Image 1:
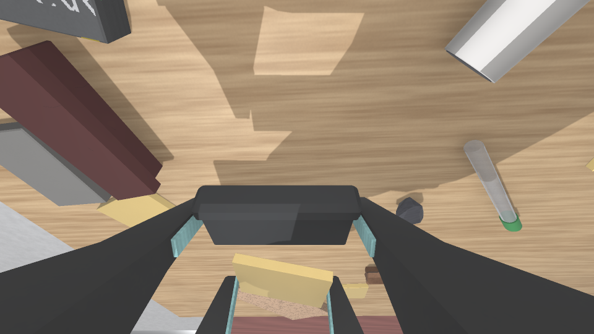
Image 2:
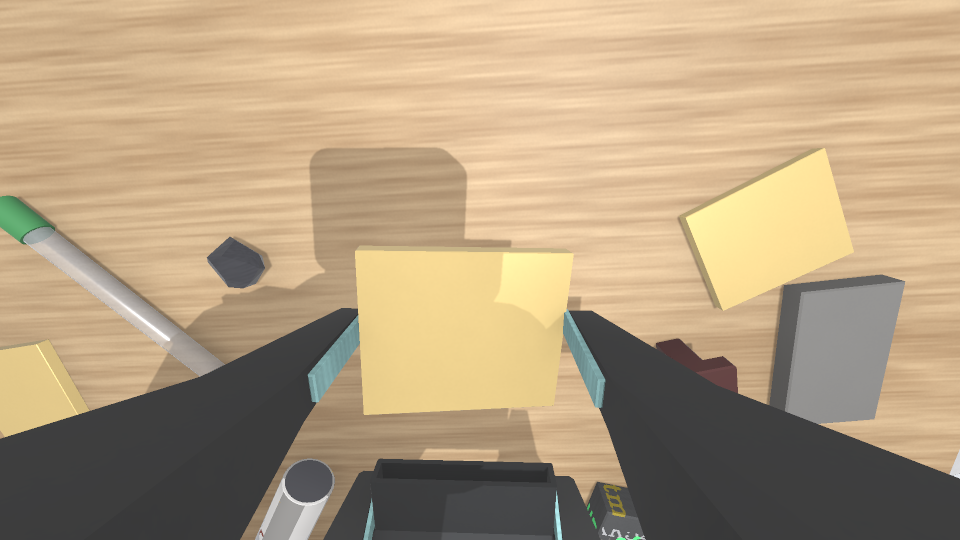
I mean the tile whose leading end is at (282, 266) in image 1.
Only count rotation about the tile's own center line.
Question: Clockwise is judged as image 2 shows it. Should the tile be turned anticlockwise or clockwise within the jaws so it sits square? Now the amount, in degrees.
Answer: clockwise, 10°
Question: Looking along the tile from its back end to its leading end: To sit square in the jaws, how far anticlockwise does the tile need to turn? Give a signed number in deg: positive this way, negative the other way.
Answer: -10
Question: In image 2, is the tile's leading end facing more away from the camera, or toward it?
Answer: away
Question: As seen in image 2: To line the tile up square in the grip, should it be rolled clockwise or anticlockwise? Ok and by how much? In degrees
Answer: clockwise, 10°
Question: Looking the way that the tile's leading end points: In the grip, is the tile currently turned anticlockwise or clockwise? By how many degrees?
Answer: anticlockwise, 10°
